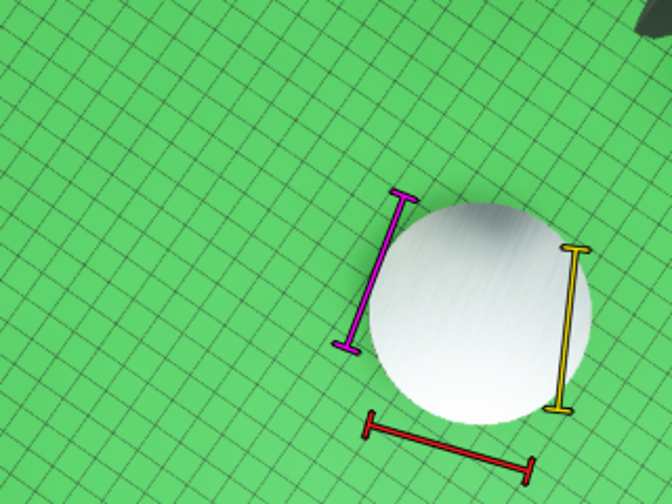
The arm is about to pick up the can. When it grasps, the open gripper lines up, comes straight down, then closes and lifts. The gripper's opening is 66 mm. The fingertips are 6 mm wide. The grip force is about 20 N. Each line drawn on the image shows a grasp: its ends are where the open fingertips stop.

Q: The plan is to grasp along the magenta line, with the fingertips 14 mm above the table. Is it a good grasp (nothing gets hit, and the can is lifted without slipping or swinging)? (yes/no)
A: no
